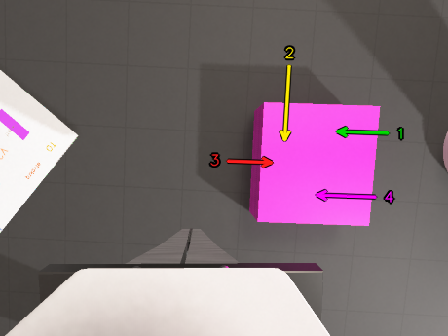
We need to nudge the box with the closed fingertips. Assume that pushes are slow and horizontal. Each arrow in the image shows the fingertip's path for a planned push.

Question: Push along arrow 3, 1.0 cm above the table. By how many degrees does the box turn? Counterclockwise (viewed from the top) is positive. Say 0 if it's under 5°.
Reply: 0
